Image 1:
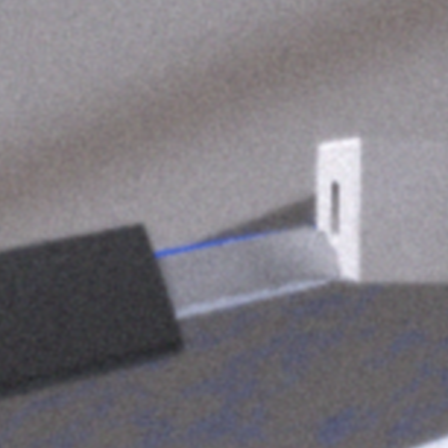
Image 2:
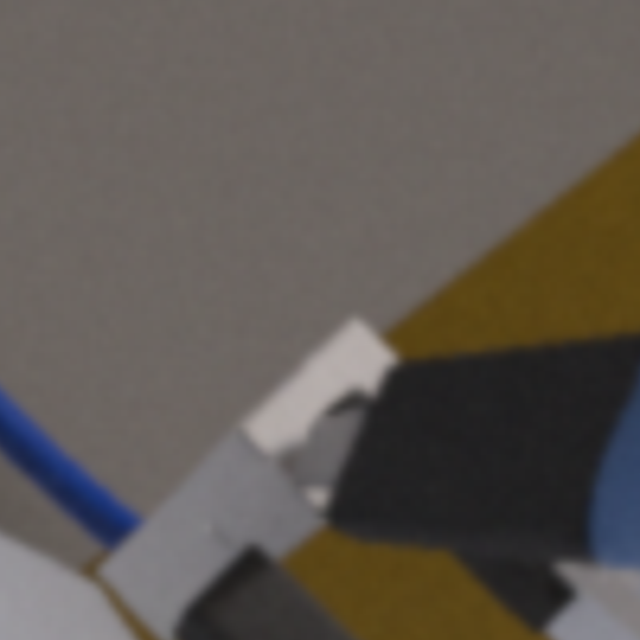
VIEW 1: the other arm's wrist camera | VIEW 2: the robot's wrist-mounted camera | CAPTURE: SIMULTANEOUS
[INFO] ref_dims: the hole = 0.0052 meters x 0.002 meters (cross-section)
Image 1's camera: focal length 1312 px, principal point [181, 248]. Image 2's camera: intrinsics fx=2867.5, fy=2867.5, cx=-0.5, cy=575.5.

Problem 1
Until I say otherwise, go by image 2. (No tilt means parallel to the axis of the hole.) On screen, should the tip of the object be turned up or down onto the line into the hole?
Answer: down

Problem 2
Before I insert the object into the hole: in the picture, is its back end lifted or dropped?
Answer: Dropped

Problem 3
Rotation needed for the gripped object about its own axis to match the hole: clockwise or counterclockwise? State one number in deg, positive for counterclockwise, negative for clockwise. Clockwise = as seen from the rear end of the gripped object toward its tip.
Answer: -23

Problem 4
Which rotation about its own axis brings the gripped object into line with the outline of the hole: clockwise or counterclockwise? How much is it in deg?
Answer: 23° clockwise

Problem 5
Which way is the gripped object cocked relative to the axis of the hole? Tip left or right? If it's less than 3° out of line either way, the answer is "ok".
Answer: ok

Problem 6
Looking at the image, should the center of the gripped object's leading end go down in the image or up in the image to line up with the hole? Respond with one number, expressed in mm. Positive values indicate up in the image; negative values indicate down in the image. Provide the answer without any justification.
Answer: +2.6

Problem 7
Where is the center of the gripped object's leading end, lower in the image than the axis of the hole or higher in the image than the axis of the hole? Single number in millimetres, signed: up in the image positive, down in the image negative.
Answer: -2.6

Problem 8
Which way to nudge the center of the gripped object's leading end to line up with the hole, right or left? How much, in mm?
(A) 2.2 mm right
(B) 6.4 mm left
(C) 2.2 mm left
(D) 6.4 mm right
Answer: A

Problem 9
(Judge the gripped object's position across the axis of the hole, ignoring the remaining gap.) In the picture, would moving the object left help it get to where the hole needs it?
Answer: No
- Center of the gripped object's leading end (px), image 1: [328, 252]
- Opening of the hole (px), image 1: [334, 211]
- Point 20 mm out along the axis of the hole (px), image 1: [97, 208]
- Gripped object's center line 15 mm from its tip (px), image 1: [165, 287]
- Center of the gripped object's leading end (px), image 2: [311, 452]
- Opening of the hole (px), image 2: [340, 417]
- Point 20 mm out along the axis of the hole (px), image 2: [438, 327]
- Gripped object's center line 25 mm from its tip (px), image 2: [427, 451]
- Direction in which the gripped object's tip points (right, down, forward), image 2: [-0.15, -0.04, 0.99]
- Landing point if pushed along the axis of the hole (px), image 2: [308, 454]
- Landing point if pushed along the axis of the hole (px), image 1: [335, 252]

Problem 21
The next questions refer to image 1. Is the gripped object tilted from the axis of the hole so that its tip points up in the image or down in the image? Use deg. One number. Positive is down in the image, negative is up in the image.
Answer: -11

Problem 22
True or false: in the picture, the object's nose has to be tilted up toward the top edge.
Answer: False
